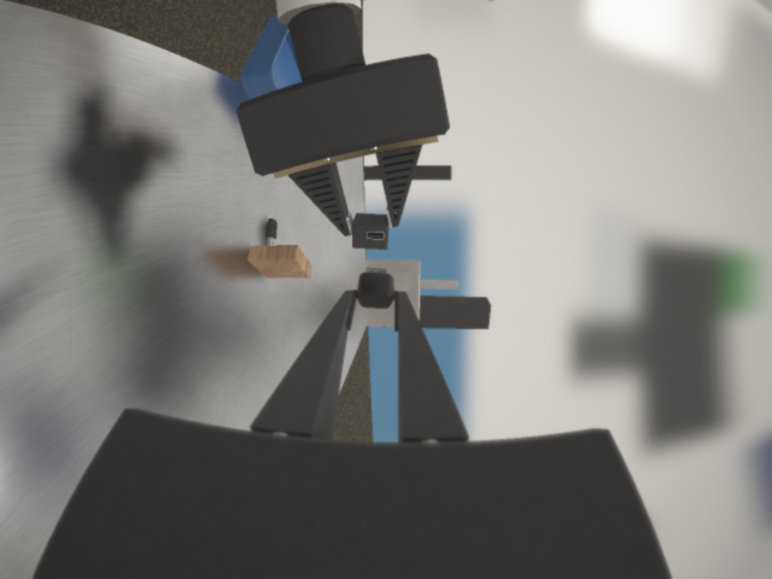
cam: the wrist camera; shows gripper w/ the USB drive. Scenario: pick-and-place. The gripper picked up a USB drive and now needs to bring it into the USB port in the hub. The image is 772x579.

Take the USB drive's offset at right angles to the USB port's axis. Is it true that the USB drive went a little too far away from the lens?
No
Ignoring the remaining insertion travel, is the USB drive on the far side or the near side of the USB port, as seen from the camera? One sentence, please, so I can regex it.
It is on the near side.
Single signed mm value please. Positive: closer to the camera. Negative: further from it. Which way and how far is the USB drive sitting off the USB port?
1.5
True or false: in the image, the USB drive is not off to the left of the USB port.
True
